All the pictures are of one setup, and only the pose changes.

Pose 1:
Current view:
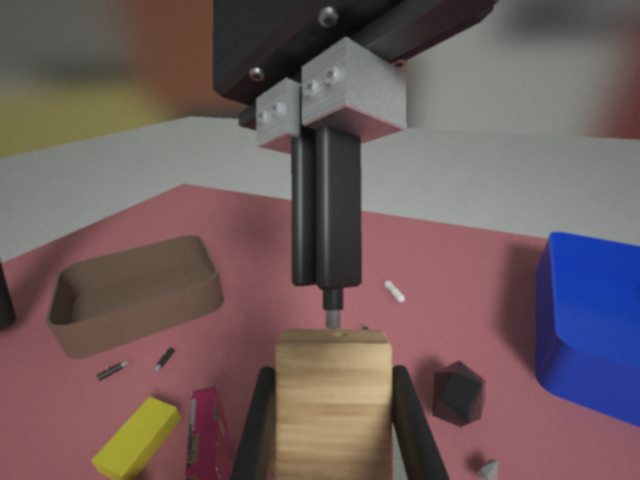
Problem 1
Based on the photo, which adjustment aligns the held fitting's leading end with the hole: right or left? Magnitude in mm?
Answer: Right, 1.9 mm
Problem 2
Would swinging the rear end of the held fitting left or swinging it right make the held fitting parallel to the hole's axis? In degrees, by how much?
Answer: 0°
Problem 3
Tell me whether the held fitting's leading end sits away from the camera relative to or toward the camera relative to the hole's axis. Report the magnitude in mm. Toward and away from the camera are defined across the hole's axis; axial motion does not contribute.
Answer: Away, 0.8 mm
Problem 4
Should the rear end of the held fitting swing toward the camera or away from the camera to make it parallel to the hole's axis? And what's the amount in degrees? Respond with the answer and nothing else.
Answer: 0°

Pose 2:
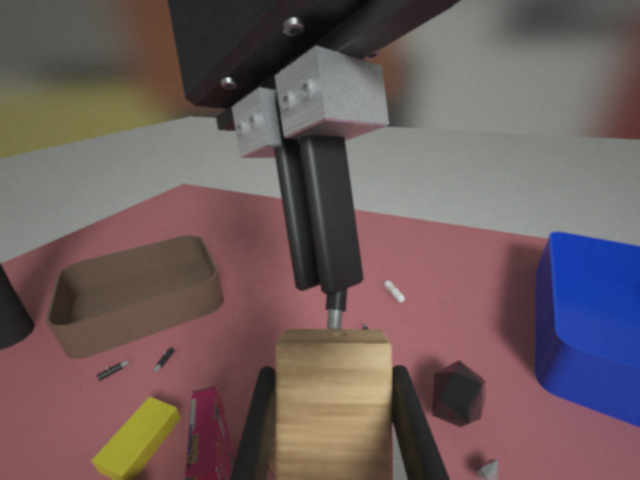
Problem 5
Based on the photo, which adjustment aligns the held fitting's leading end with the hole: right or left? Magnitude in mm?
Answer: Right, 1.7 mm
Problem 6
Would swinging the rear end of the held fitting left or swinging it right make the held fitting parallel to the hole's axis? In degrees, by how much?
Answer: Left, 5°
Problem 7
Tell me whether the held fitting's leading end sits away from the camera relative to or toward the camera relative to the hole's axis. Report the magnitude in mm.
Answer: Away, 1.7 mm
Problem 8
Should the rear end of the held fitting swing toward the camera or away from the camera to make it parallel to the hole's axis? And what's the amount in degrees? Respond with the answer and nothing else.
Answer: Toward, 16°

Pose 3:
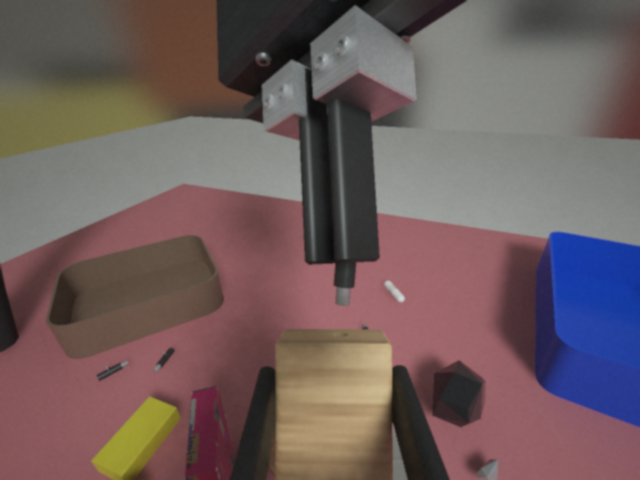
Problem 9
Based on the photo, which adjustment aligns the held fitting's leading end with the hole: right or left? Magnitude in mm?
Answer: Left, 1.0 mm
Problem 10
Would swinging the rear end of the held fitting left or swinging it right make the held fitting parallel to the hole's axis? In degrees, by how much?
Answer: Left, 5°
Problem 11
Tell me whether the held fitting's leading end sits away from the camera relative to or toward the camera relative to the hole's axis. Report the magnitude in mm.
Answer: Away, 1.3 mm
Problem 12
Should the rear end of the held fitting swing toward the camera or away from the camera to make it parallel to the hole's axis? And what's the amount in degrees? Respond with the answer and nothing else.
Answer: Away, 5°

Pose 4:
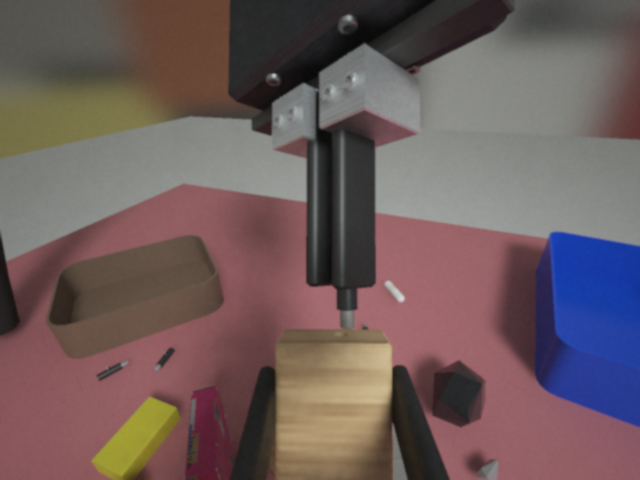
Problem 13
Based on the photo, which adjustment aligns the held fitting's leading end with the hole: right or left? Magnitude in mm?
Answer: Left, 2.6 mm
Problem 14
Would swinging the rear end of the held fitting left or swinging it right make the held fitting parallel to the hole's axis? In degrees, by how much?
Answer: Right, 1°
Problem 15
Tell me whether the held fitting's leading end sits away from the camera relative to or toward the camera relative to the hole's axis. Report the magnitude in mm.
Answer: Away, 2.3 mm
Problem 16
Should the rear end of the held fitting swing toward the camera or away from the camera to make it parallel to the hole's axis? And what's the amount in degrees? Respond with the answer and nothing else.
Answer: Toward, 1°

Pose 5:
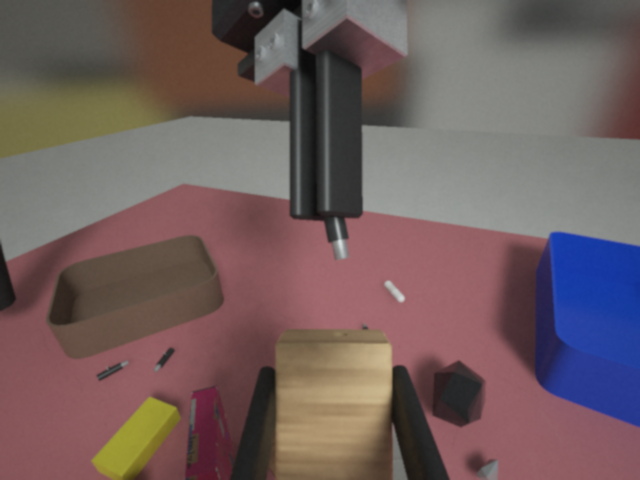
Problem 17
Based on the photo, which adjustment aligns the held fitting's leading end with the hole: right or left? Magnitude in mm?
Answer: Left, 1.0 mm
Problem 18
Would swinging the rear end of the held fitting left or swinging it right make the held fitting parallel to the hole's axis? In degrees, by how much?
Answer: Right, 11°
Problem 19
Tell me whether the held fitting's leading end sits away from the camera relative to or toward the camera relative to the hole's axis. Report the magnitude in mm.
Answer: Toward, 1.0 mm
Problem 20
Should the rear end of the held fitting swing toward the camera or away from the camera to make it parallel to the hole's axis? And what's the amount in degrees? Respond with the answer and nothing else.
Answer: Toward, 2°

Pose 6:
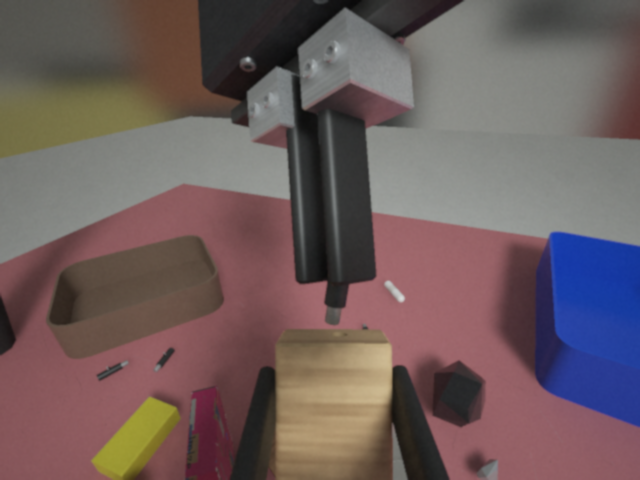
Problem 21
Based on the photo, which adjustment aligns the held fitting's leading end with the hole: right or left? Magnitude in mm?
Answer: Right, 2.2 mm
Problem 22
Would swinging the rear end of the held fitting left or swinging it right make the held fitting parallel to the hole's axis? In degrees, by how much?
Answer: Left, 9°
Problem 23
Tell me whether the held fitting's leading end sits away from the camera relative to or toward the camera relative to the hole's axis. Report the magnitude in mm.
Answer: Toward, 1.8 mm
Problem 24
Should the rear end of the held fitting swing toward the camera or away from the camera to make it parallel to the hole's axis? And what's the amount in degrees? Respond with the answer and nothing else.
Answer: Away, 10°
